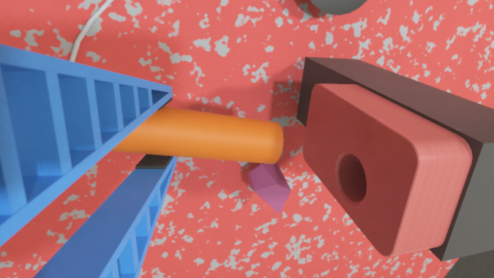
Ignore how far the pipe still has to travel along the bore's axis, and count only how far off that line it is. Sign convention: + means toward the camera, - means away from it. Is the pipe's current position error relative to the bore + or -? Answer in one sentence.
The error is -.

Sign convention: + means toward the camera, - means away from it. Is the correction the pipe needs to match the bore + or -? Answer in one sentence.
The correction is +.

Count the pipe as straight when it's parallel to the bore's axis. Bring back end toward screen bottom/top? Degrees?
Toward screen bottom, 7.7°

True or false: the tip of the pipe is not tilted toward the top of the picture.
True

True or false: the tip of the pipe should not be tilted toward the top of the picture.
False

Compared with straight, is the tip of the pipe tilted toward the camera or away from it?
The tip is tilted 6.7° away from the camera.

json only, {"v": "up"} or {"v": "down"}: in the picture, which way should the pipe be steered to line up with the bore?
{"v": "down"}
